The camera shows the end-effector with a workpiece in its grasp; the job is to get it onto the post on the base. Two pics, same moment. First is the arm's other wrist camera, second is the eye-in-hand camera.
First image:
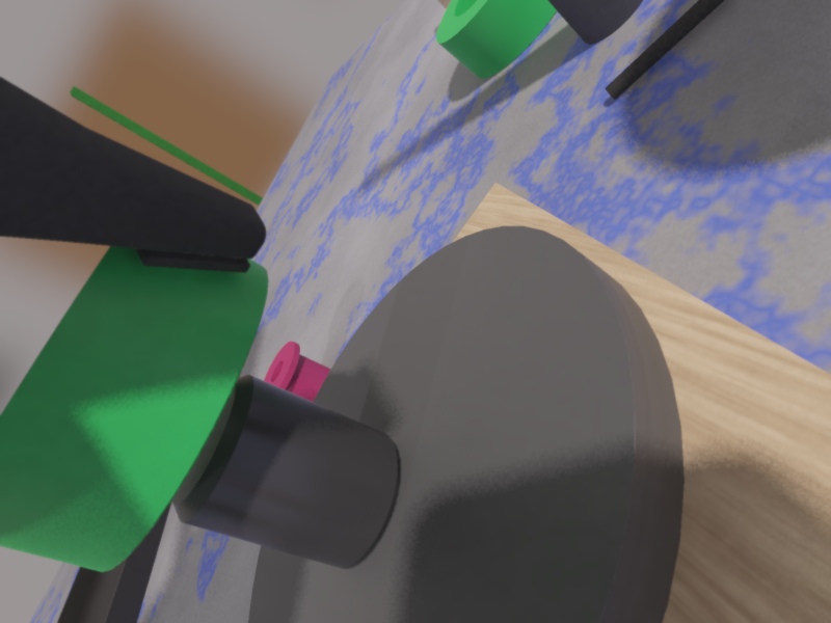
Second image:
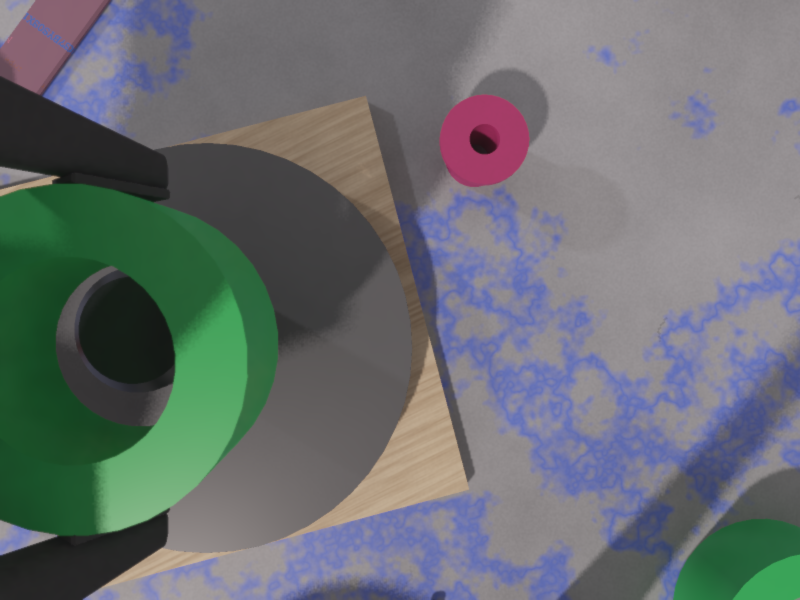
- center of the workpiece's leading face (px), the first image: (184, 402)
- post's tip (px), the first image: (203, 440)
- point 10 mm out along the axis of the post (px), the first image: (139, 417)
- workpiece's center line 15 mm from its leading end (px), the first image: (85, 361)
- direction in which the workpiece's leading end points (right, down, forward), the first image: [0.76, 0.47, 0.44]
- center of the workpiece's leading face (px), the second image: (139, 344)
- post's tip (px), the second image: (132, 330)
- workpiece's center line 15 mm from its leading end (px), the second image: (89, 357)
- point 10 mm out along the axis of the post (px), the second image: (102, 333)
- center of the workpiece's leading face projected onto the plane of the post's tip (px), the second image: (152, 342)
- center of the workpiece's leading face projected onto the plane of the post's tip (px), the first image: (214, 414)
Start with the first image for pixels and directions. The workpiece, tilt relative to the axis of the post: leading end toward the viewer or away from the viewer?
away
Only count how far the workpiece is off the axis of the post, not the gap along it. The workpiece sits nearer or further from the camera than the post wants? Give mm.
Further, 0.7 mm.
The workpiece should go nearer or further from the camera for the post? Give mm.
Nearer, 0.7 mm.
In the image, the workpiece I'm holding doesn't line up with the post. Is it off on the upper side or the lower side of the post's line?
upper
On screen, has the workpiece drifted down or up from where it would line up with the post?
Up
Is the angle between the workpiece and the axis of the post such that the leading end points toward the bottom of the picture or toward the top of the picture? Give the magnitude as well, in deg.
down, 1°
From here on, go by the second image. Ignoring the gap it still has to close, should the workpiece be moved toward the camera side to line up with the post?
No
